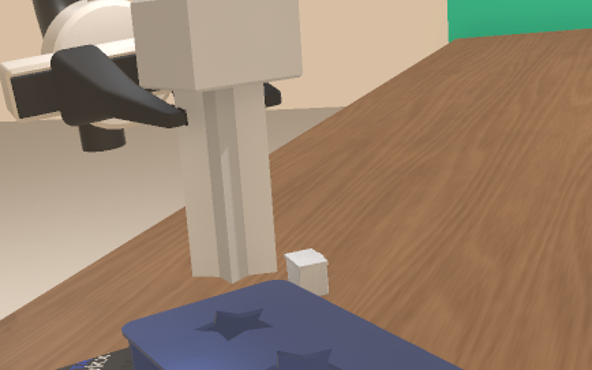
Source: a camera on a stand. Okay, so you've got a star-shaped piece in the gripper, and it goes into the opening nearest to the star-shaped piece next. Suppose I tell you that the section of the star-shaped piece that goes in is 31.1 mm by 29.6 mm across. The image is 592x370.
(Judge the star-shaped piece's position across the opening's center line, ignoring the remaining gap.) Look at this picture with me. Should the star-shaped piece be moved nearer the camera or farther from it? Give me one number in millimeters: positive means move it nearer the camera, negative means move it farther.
-6.4 mm
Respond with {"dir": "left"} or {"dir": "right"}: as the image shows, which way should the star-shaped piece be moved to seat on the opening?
{"dir": "left"}
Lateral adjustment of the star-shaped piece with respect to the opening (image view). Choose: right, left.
Left
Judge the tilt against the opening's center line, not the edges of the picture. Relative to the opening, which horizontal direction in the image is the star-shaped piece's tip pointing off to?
Left
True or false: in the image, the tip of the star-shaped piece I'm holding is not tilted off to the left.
False
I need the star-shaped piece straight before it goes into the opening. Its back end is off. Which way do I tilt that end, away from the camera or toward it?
Toward the camera.
